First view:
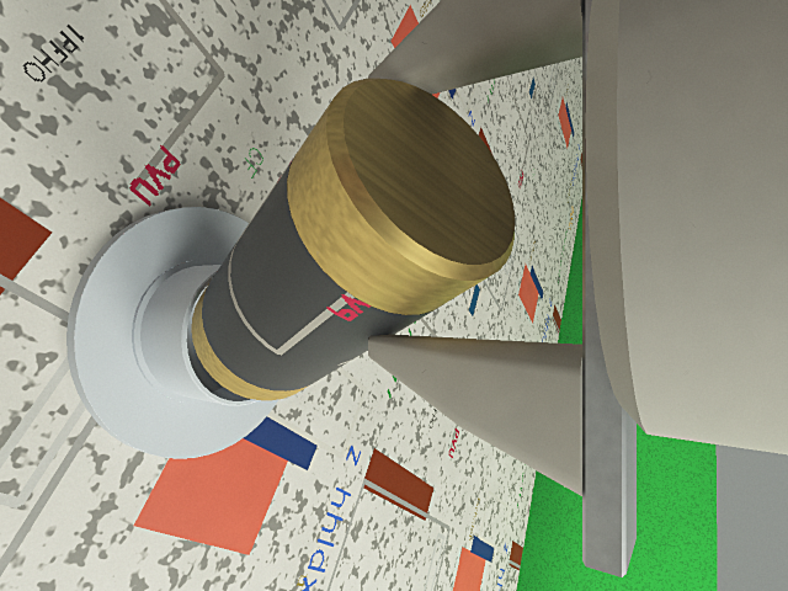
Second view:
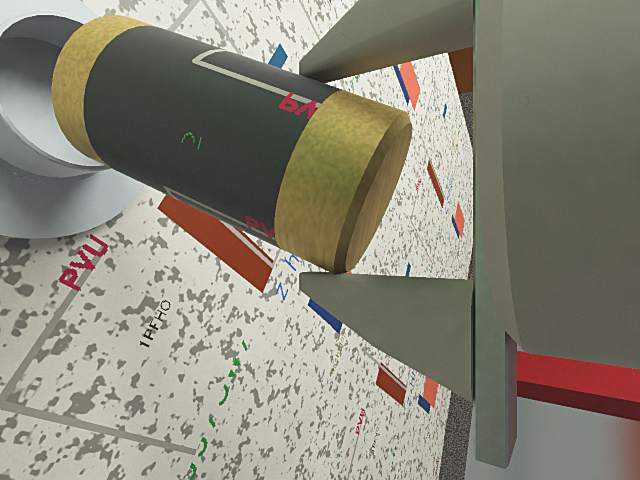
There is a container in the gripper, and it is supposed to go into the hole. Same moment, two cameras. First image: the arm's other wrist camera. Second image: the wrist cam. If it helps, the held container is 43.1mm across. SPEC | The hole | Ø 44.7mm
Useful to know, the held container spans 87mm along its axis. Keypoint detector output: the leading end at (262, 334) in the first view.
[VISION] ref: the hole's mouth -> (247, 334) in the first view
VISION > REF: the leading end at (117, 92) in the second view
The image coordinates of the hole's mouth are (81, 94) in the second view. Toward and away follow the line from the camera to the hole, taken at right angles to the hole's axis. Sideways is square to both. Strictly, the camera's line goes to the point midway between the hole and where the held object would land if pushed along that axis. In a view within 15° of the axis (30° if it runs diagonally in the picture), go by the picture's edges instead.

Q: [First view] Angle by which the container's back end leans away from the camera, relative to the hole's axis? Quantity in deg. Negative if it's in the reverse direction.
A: -21
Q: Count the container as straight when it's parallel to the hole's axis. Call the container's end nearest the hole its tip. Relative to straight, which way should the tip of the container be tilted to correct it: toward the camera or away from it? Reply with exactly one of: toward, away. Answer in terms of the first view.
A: toward
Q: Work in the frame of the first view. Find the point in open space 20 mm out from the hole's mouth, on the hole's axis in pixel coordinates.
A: (290, 336)
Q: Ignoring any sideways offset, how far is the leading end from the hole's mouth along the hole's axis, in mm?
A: 12.4 mm
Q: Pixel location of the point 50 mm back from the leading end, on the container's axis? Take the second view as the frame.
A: (254, 149)
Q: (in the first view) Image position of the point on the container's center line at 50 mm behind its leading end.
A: (338, 261)
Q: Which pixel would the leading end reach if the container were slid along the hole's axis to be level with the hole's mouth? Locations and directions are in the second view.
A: (96, 101)
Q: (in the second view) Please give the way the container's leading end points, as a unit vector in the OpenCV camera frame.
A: [-0.88, -0.40, 0.25]
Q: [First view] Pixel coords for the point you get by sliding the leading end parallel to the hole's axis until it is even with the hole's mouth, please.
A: (236, 332)
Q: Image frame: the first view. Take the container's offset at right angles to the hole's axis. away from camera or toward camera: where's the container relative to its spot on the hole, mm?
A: toward camera, 4.6 mm
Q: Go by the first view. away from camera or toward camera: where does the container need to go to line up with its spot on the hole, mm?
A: away from camera, 4.6 mm
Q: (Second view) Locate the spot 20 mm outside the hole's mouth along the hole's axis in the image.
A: (115, 79)
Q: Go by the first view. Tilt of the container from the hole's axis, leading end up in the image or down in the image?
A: Down
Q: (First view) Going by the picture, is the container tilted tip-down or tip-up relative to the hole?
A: tip-down
